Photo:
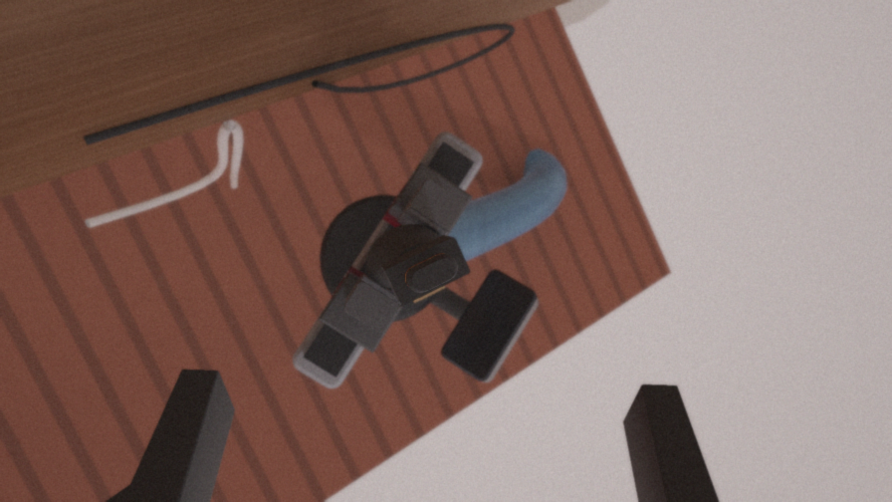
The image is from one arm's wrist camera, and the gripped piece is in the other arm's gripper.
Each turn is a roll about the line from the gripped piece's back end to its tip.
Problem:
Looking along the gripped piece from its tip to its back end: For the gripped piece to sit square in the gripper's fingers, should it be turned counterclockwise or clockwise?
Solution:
counterclockwise
